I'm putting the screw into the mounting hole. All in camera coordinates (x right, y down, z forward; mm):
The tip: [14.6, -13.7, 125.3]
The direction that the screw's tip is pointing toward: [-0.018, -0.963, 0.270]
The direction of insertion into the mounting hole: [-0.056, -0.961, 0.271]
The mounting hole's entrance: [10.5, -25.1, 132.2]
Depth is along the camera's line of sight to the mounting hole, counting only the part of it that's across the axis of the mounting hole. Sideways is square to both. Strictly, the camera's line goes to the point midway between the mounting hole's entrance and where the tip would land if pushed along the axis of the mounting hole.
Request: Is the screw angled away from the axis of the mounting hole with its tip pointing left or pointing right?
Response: right
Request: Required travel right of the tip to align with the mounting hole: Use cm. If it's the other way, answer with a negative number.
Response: -0.38
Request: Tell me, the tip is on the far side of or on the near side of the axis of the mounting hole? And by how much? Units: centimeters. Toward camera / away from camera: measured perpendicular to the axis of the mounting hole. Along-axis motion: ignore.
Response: near side, 0.31 cm
